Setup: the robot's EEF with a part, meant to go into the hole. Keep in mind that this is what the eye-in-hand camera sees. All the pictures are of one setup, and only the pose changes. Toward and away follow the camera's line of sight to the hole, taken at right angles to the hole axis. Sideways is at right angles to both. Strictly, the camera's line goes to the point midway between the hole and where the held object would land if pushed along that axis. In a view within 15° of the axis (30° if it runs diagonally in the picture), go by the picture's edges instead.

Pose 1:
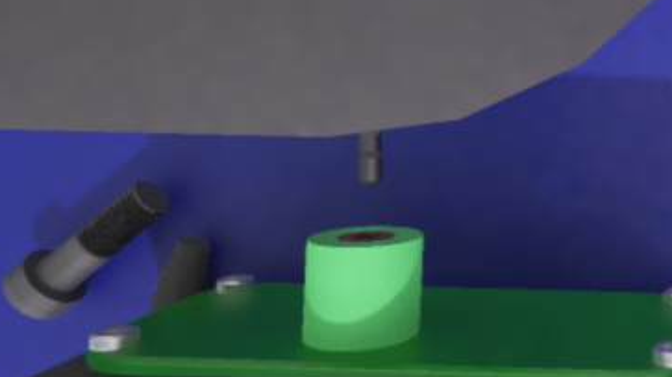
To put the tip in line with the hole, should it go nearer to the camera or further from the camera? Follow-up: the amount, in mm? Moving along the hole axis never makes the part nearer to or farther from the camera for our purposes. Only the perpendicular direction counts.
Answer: nearer, 0.9 mm
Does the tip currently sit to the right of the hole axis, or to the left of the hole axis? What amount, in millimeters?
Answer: right, 0.3 mm
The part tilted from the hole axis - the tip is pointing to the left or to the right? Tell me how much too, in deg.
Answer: right, 4°
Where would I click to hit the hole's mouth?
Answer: (366, 236)

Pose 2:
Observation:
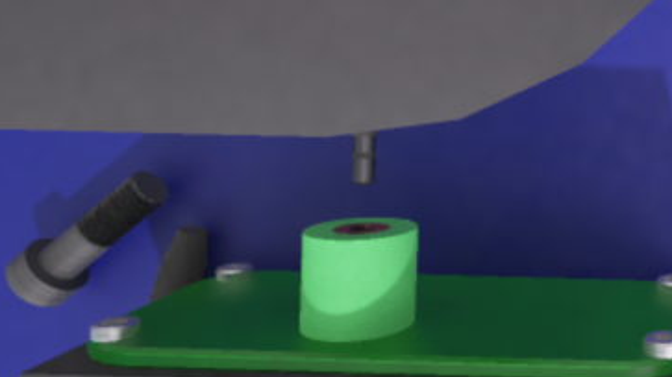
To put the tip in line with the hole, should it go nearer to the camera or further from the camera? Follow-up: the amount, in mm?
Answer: 0.0 mm
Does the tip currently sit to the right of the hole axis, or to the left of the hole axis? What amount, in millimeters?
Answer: 0.0 mm
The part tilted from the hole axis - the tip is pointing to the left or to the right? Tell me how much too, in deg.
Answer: 0°
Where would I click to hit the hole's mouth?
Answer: (361, 228)

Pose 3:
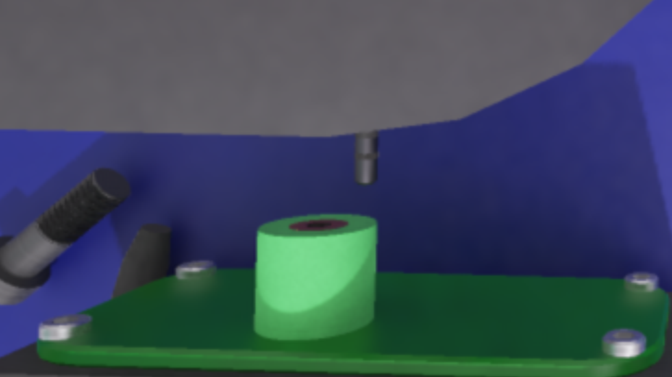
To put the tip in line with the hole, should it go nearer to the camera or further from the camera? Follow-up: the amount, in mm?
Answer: nearer, 1.3 mm
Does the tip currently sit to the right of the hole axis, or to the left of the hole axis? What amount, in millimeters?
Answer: right, 6.7 mm
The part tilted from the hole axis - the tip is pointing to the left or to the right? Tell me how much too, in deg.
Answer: right, 1°
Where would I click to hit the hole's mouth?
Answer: (319, 225)

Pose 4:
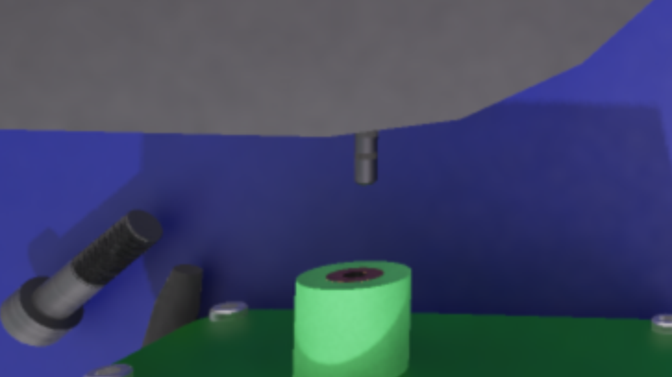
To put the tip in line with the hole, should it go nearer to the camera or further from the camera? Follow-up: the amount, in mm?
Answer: nearer, 0.5 mm
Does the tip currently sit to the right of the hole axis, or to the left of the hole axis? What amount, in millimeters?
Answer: right, 1.2 mm
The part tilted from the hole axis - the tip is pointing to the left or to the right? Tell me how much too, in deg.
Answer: right, 1°
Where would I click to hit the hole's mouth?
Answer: (355, 274)

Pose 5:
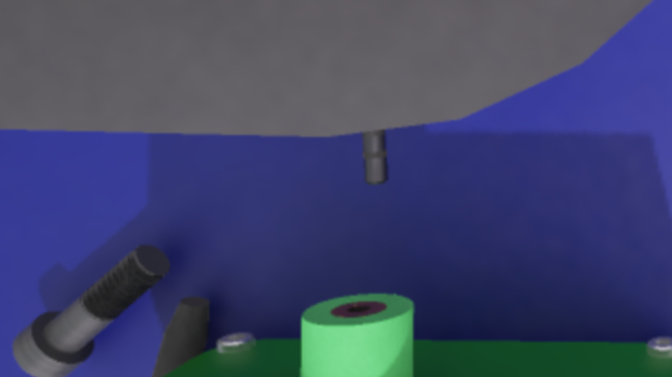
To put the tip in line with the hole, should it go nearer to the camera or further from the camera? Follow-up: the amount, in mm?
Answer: further, 6.0 mm
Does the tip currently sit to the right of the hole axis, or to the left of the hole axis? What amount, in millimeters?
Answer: right, 2.4 mm
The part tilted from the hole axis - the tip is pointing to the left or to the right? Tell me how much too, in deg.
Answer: right, 4°
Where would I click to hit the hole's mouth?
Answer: (359, 309)

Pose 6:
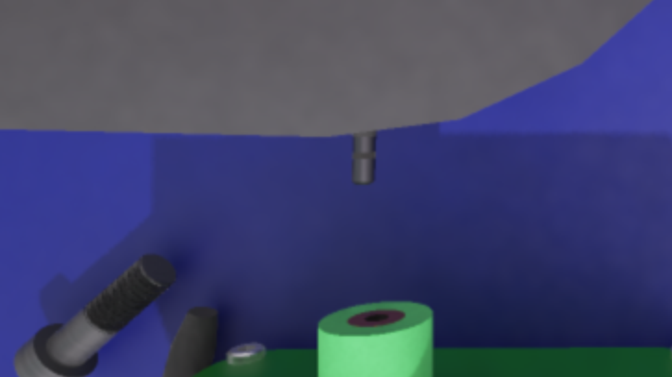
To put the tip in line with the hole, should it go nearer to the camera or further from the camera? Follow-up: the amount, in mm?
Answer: nearer, 0.8 mm
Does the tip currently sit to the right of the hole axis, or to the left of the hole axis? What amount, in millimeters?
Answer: left, 2.1 mm
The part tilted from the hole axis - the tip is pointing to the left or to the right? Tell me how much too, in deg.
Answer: left, 2°
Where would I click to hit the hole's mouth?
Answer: (376, 318)

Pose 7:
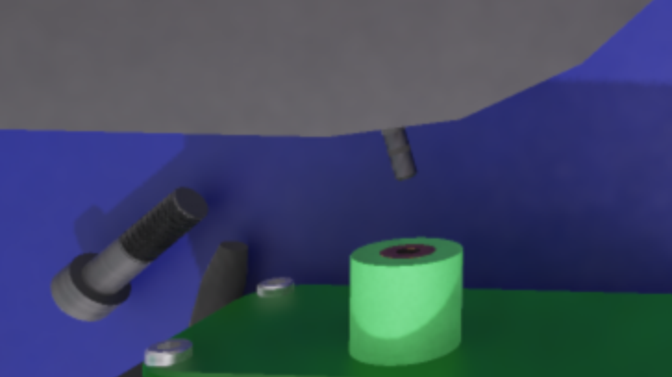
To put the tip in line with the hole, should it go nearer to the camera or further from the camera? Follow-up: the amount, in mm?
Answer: further, 0.9 mm
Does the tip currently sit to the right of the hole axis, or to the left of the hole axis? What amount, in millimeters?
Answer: left, 0.3 mm
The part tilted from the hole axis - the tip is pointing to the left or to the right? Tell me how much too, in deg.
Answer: right, 16°
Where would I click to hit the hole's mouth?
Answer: (408, 251)

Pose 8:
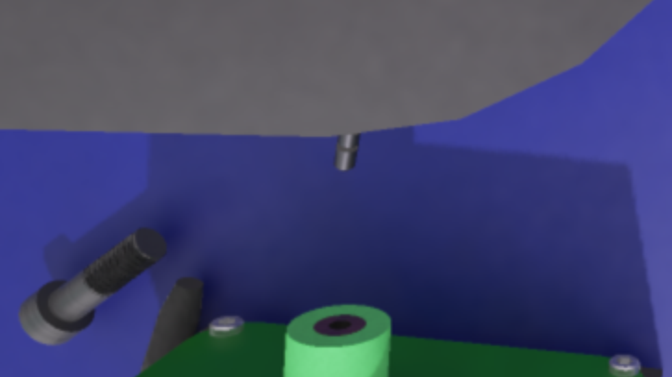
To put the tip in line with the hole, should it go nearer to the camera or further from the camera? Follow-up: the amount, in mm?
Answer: further, 2.4 mm
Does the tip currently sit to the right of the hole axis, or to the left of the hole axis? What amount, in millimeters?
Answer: left, 0.9 mm
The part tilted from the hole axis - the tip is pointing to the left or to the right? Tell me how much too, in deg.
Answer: left, 4°
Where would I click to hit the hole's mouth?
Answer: (340, 325)
